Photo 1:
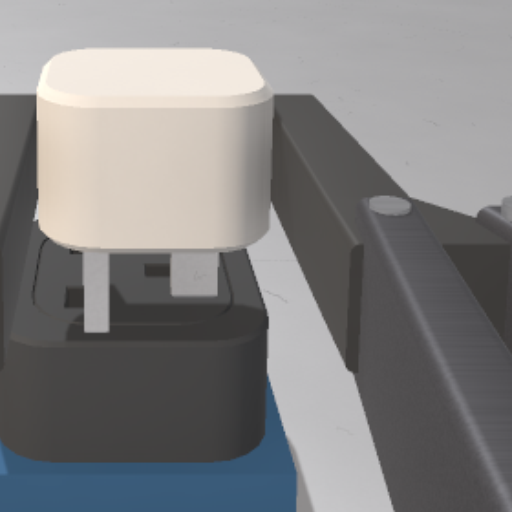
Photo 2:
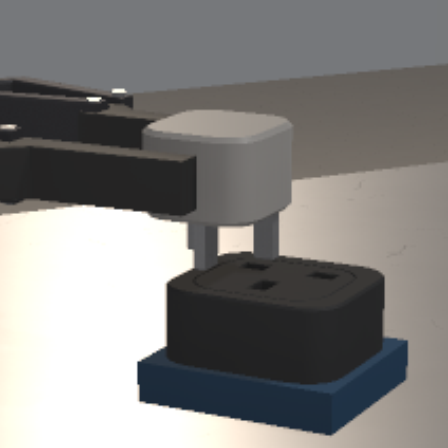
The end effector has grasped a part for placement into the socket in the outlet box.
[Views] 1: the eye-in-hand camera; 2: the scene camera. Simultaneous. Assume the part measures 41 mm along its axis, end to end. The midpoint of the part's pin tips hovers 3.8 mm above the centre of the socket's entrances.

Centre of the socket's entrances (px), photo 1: (131, 269)
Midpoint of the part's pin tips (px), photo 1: (151, 292)
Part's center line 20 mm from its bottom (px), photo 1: (151, 185)
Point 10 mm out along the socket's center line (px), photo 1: (131, 221)
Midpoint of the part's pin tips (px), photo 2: (217, 261)
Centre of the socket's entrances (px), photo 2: (274, 278)
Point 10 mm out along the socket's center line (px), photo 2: (275, 245)
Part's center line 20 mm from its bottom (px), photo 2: (217, 194)
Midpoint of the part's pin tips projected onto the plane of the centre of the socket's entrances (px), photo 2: (217, 273)
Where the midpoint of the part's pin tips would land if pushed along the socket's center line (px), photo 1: (150, 312)

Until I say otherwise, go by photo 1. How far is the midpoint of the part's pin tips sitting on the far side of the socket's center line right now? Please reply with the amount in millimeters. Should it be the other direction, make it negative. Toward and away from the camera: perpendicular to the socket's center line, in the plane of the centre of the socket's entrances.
-16.9

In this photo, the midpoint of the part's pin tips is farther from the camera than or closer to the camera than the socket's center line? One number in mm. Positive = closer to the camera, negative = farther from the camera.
16.9

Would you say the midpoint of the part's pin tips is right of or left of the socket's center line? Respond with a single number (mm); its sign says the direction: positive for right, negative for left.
3.6

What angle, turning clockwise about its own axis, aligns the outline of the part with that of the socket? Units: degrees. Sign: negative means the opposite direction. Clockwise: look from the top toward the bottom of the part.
0

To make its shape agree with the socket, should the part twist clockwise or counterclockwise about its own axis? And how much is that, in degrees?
0°
